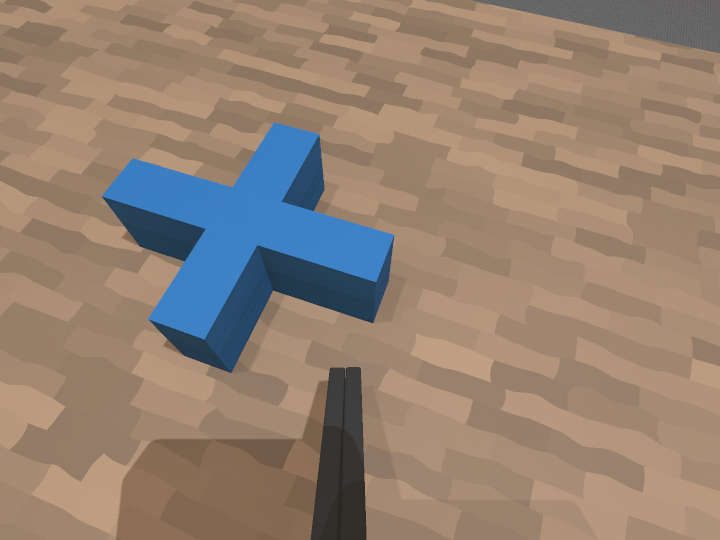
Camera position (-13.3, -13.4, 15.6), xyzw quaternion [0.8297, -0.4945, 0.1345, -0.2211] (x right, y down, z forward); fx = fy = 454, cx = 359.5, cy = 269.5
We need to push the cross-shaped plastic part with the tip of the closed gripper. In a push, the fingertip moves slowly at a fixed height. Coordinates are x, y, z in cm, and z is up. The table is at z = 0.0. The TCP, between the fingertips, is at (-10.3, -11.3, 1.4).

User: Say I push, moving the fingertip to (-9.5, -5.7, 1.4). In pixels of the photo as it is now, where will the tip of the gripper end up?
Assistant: (215, 301)

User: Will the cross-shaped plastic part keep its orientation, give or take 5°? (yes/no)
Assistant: no
